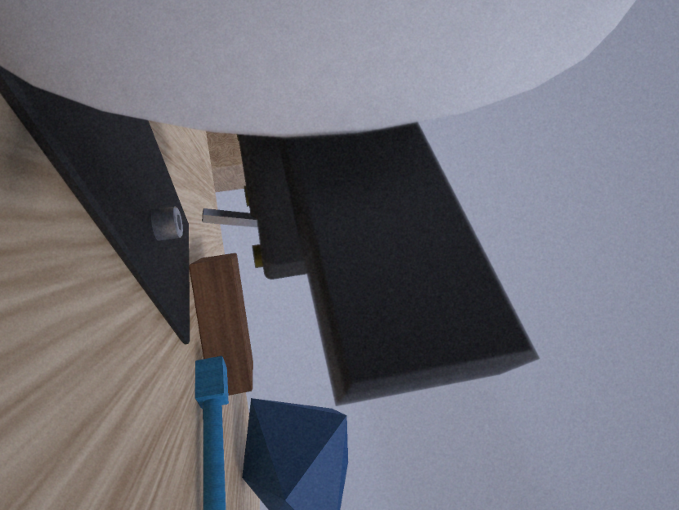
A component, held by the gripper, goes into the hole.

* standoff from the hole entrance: 7 mm
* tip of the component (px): (202, 215)
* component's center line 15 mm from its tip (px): (255, 220)
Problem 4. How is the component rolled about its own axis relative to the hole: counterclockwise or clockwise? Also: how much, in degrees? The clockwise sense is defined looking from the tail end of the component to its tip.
Unclear from this view: probably between 19 degrees clockwise and 11 degrees counterclockwise. A closer look or another angle would help.
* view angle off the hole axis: 79 degrees
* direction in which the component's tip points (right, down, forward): [-0.98, -0.09, -0.19]
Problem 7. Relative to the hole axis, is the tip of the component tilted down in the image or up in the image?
up
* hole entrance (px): (179, 221)
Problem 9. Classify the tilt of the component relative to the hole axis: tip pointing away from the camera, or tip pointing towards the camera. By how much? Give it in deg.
towards, 5 degrees
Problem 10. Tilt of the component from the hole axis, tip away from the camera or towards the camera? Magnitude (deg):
towards, 5 degrees
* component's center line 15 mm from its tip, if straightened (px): (255, 208)
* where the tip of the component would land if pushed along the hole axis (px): (177, 218)
